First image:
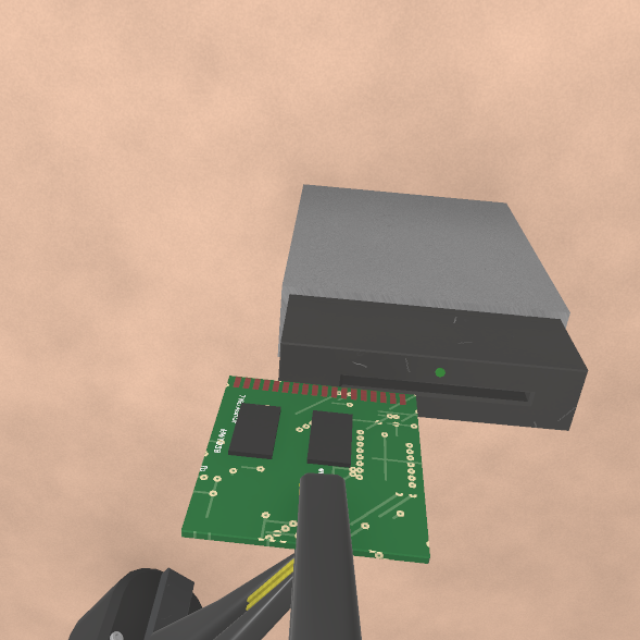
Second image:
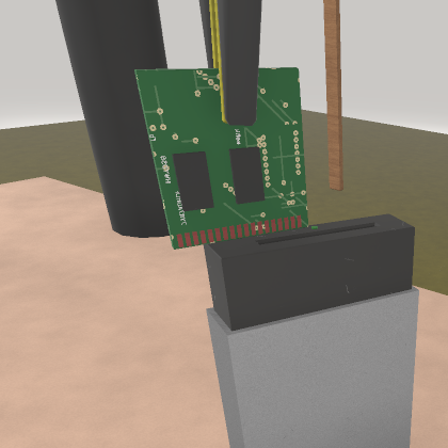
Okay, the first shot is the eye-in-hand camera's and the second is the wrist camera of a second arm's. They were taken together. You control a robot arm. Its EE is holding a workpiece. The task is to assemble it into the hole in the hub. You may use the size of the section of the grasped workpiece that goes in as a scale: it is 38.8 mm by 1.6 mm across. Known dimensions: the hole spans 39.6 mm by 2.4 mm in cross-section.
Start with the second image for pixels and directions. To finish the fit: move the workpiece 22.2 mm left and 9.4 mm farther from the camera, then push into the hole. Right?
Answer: Not yet. That move goes the wrong way. Swing the workpiece's tail end 2° farther from the camera, pivoting on its leading end. Shift the workpiece 22.2 mm right and 9.4 mm farther from the camera. Then push it straight in.
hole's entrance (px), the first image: (436, 390)
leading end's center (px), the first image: (322, 387)
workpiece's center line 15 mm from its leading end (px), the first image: (317, 434)
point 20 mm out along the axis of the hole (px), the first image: (447, 452)
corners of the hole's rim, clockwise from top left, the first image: (343, 377), (531, 394), (528, 403), (342, 386)
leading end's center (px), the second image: (244, 236)
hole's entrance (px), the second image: (321, 232)
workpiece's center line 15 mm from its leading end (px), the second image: (237, 183)
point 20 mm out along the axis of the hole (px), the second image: (318, 164)
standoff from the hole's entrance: 2.4 mm
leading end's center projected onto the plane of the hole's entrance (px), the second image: (245, 245)
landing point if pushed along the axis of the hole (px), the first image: (322, 381)
